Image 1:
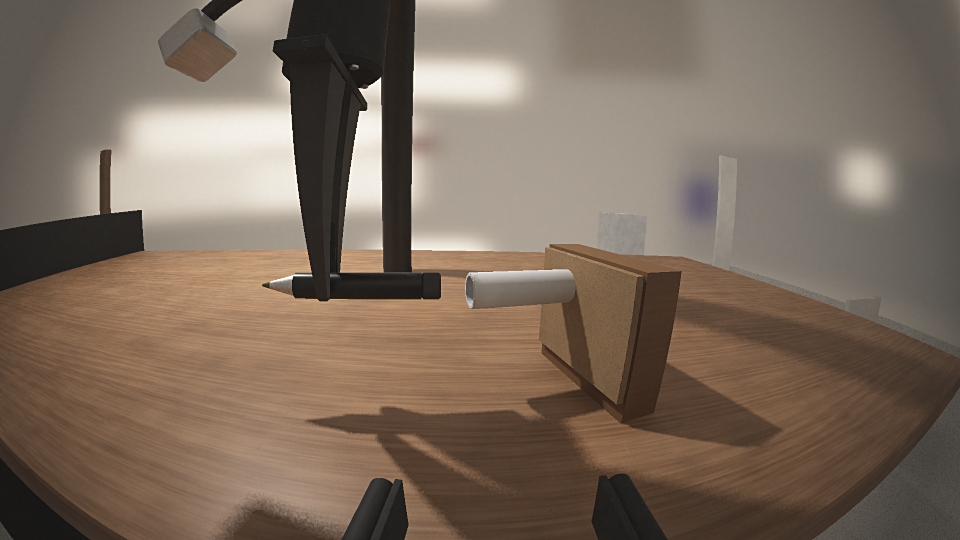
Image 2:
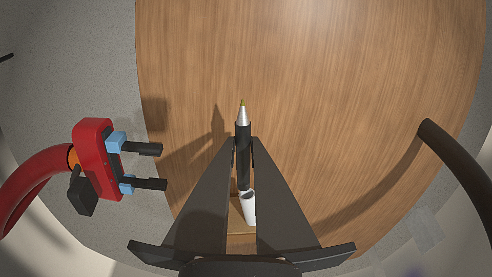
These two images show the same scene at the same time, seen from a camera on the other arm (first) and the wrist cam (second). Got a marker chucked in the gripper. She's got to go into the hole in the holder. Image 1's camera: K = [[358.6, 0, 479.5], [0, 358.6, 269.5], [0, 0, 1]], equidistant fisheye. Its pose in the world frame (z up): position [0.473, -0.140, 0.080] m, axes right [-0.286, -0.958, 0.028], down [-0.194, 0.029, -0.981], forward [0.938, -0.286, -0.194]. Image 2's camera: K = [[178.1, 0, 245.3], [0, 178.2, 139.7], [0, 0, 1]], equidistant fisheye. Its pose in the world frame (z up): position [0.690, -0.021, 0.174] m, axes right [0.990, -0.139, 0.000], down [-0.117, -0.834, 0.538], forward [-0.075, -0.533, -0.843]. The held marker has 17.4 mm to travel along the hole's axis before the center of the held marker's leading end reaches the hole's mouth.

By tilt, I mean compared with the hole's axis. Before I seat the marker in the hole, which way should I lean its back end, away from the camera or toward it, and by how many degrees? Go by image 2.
Away from the camera, by 1.5 degrees.

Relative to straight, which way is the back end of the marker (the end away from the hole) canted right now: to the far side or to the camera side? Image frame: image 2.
Camera side

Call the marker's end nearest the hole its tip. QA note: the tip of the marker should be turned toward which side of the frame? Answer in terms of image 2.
Right

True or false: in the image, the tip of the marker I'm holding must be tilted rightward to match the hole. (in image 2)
True

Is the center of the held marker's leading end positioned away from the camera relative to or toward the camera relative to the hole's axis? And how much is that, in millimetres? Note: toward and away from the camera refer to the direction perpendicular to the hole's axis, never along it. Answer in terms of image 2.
toward, 3.7 mm

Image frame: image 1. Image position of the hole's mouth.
(469, 290)

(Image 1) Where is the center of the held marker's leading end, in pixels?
(440, 286)

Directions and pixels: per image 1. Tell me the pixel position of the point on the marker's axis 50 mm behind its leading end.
(352, 285)

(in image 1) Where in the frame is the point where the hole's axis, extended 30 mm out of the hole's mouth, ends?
(418, 293)

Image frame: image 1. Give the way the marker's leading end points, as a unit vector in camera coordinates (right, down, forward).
[0.99, 0.00, 0.15]

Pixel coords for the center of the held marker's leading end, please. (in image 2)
(243, 187)

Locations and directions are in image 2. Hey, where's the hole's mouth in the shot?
(246, 193)

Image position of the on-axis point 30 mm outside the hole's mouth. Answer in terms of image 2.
(243, 177)

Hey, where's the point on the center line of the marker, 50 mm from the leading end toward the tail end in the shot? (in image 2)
(243, 153)

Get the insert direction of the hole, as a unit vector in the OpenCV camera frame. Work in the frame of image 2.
[0.14, 0.83, 0.53]

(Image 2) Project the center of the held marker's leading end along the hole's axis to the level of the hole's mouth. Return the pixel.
(245, 196)

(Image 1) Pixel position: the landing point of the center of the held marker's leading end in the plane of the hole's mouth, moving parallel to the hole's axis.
(470, 284)
